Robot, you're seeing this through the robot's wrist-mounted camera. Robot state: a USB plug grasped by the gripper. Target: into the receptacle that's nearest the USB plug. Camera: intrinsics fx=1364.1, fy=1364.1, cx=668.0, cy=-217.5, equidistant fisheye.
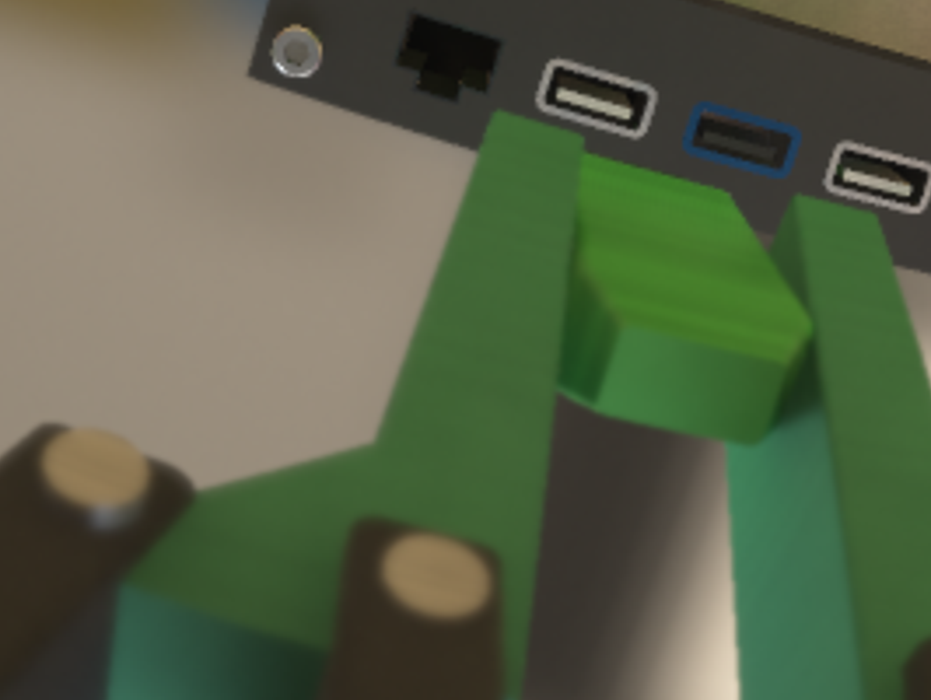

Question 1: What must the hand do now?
It's lined up and straight, so push it straight in.
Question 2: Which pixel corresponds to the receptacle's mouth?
x=596, y=98
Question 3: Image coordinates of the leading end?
x=619, y=182
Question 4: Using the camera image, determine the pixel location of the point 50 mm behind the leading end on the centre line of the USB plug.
x=690, y=384
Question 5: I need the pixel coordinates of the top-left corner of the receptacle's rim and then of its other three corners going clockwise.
x=554, y=64, x=650, y=93, x=638, y=131, x=542, y=103
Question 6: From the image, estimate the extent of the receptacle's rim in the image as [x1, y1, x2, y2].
[542, 64, 650, 131]
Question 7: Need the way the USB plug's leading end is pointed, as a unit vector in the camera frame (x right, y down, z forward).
[-0.12, 0.04, 0.99]
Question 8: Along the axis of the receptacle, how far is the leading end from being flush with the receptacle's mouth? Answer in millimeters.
Unclear from nearly end-on: probably 39 to 57 mm. A side view would help.
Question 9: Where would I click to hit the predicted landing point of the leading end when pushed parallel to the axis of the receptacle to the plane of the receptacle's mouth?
x=594, y=99
